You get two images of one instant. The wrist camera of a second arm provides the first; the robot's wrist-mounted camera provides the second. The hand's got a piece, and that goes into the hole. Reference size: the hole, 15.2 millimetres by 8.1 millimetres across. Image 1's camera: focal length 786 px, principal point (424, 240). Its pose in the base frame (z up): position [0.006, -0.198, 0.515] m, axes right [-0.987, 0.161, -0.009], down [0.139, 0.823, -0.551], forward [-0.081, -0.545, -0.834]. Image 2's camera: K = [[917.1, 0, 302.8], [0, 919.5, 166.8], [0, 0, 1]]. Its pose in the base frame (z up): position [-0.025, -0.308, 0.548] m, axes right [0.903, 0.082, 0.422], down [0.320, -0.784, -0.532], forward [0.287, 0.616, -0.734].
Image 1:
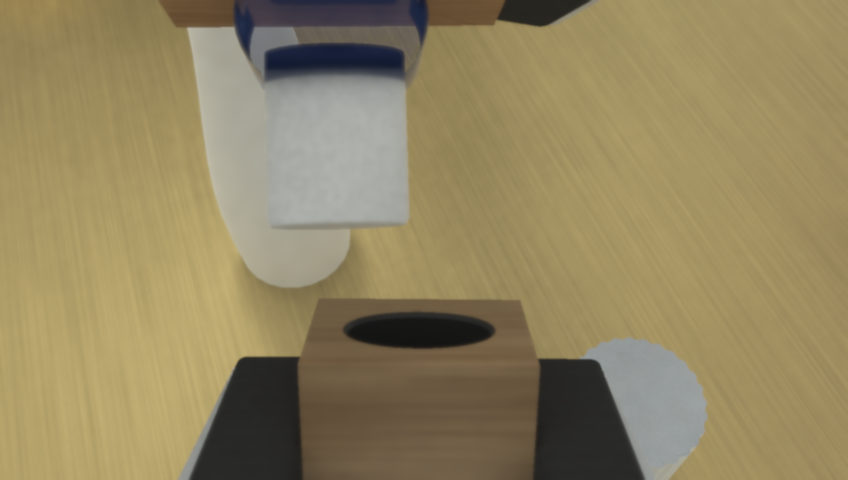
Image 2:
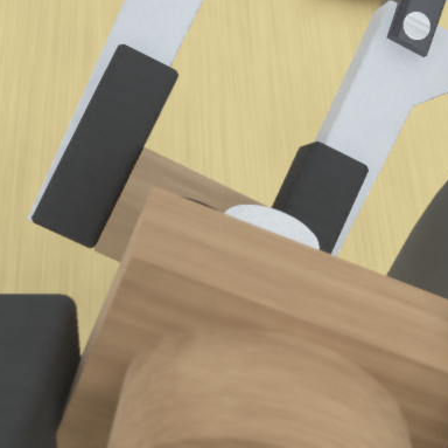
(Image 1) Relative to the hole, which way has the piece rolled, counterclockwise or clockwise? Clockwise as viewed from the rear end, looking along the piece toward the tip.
counterclockwise
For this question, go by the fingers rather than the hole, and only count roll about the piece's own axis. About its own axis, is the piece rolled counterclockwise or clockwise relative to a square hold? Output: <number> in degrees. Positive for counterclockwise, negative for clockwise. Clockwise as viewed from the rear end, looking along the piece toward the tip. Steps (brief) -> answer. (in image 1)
Across its tip, its midline runs from (272, 227) to (404, 224)
Square in the fingers, that would run from (274, 224) to (398, 227)
So it's rolled about 23° clockwise
Answer: -23
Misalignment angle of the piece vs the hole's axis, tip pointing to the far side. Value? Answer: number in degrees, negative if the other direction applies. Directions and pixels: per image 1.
-24
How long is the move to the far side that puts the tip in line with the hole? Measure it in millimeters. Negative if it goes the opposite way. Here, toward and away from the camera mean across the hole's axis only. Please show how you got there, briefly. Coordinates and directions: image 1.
Tip at (338, 225), hole at (419, 329)
Gap along the axis ≈ 13.1 mm
Pushed straight in, it lands at (342, 351)
Its miss has a component of 21.1 px to the near side
Scale that way ≈ 4.35 px/mm
Offset = 21.1 / 4.35 = 4.9 mm
Answer: 4.9
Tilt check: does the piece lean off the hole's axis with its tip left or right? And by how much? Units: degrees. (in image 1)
right, 1°
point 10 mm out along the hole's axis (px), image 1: (420, 239)
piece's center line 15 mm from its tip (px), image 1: (335, 70)
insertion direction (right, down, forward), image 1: [-0.01, 0.95, 0.33]
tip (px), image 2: (271, 230)
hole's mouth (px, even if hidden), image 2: (194, 233)
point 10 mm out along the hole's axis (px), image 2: (199, 239)
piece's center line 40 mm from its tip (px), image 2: (269, 432)
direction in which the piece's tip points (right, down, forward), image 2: [-0.03, -0.39, 0.92]
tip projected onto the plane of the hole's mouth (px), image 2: (257, 223)
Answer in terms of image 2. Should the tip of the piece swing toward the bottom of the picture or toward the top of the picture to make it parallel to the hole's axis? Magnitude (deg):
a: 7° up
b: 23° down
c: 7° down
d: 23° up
b
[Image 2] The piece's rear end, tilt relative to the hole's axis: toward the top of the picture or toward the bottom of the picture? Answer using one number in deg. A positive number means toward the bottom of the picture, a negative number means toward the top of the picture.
23
